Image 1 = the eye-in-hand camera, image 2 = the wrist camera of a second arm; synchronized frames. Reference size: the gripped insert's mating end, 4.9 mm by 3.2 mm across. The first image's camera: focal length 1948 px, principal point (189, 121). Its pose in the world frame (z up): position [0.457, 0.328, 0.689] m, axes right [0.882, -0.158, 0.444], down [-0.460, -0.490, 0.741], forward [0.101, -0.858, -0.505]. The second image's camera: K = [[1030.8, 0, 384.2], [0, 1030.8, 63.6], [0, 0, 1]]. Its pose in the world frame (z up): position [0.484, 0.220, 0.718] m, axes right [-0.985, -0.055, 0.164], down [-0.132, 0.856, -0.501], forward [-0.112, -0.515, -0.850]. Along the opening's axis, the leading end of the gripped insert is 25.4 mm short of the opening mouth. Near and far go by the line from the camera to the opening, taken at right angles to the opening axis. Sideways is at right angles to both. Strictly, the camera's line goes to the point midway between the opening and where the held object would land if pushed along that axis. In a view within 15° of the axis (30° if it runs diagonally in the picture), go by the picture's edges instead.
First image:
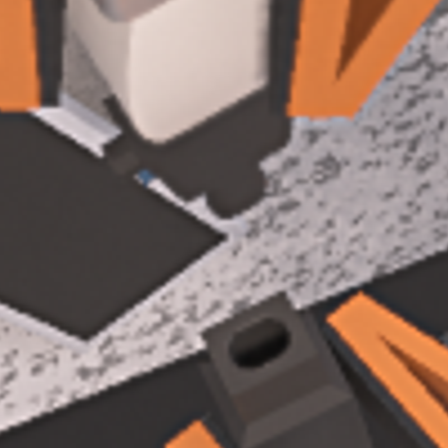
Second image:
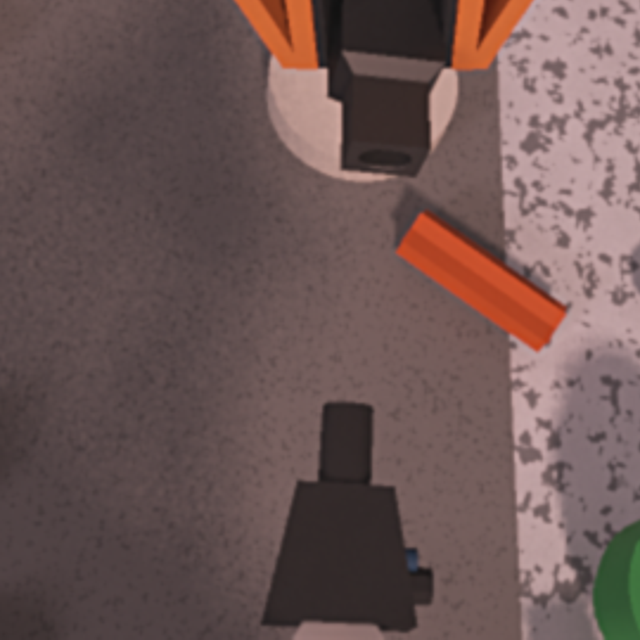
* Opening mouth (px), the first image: (258, 342)
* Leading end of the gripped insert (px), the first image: (237, 195)
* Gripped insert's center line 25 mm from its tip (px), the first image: (186, 36)
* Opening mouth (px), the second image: (385, 159)
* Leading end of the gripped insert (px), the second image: (348, 406)
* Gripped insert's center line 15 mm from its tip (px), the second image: (339, 585)
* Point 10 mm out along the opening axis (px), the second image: (385, 248)
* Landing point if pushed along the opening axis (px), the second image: (351, 163)
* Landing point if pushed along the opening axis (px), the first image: (285, 311)
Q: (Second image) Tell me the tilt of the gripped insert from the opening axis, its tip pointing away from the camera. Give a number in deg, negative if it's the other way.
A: 1
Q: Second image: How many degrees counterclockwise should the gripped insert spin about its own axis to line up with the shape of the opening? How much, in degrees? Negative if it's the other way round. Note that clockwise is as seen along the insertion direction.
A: -5
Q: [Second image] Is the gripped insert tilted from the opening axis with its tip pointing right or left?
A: Right
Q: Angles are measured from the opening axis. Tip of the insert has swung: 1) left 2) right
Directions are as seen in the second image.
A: 2
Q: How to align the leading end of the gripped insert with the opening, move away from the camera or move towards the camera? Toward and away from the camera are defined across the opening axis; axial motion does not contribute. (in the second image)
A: Towards
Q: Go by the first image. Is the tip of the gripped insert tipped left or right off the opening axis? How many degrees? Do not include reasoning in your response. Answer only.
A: Left, 2°
